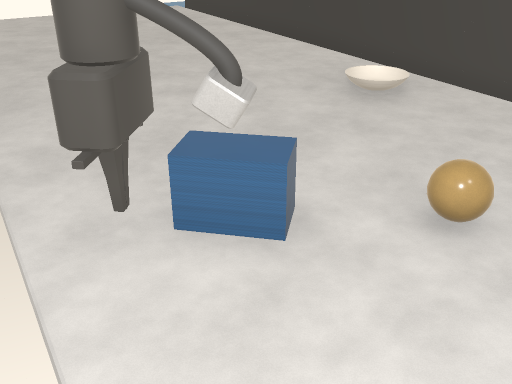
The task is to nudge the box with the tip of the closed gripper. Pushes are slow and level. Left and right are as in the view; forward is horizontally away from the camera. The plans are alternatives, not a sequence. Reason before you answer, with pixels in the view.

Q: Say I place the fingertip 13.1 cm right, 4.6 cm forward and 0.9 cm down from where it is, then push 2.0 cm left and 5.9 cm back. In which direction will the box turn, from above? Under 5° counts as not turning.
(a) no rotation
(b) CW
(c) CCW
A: Center of mass: [235, 183]
Path: [281, 192] to [259, 226]
Looking along the push, its line passes 2.5 cm left of the center of mass.
Pushing on the left turns it clockwise.
Answer: b

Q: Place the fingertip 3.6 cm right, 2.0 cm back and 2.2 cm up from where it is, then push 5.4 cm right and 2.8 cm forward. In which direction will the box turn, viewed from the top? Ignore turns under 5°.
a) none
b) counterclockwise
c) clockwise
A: Center of mass: [235, 183]
Path: [159, 195] to [233, 179]
Looking along the push, its line passes 0.1 cm left of the center of mass.
The fingertip meets that side 51° from head-on, so it slides along it, and the force ends up left of the center of mass.
That turns it clockwise.
Answer: c

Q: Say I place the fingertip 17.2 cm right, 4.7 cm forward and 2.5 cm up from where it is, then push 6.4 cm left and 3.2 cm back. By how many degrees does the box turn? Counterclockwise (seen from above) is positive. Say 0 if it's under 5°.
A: Center of mass: [235, 183]
Path: [329, 156] to [254, 172]
The line of the push goes through the center of mass.
The fingertip meets that side 53° from head-on, so it slides along it, and the force ends up left of the center of mass.
That turns it clockwise.
Answer: -21

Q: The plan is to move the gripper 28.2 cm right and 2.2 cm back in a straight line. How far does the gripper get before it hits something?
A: Path of the gripper's tip: [121, 208] to [480, 221]
Height above the table: 1.4 cm to 1.4 cm
After 3.7 cm, a finger hits the box at [167, 155].
Answer: About 3.7 cm

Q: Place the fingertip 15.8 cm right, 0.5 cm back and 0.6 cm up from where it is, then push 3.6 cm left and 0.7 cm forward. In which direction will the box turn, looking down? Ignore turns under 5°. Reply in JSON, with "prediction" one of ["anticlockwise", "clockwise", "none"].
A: Center of mass: [235, 183]
Path: [318, 204] to [273, 200]
The line of the push goes through the center of mass.
That leaves almost no lever to turn it.
Answer: {"prediction": "none"}
